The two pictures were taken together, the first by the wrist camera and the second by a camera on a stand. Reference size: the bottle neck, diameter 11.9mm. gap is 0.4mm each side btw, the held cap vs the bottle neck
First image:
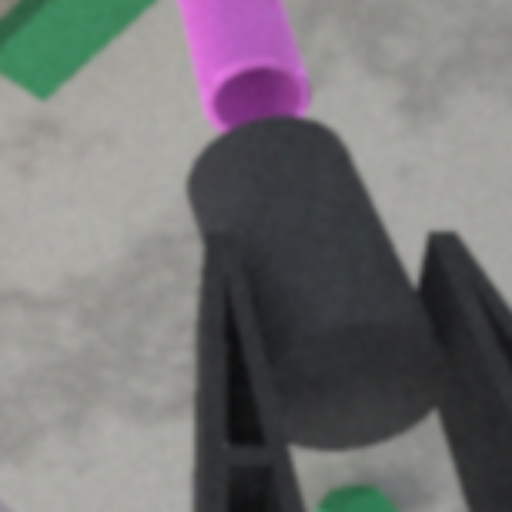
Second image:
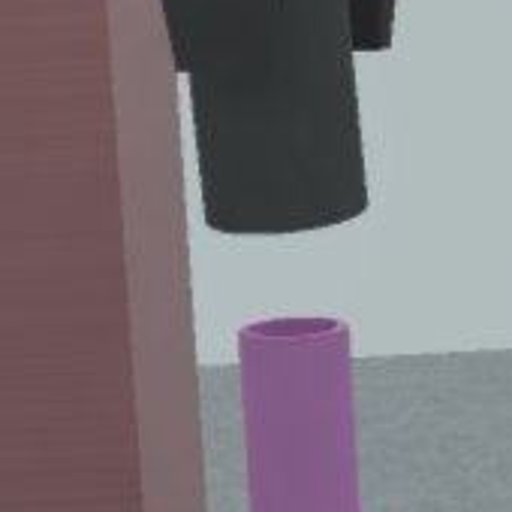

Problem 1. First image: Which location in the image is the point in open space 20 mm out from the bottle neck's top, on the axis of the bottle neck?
(292, 230)
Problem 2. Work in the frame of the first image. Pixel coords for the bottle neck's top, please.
(257, 101)
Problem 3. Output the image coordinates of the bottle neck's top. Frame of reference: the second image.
(293, 326)
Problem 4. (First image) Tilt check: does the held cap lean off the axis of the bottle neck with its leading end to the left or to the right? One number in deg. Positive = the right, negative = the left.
-5
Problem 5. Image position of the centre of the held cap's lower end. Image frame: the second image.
(286, 214)
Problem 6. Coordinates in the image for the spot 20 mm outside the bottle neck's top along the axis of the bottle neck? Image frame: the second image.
(280, 137)
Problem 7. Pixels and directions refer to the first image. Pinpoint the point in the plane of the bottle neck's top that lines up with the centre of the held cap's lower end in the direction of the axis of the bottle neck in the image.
(248, 104)
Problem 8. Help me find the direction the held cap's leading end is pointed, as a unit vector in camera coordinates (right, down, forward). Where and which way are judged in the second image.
[0.12, 0.97, 0.20]
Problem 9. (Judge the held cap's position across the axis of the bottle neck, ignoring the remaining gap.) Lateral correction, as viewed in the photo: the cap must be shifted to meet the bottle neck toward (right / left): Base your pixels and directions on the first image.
Right
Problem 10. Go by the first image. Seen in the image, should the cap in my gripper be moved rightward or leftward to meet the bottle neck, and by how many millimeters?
Rightward, 1.0 mm
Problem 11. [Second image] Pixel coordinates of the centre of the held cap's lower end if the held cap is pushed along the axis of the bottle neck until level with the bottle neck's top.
(293, 324)
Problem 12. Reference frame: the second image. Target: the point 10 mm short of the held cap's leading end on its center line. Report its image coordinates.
(276, 121)
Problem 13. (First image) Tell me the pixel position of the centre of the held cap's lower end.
(267, 176)
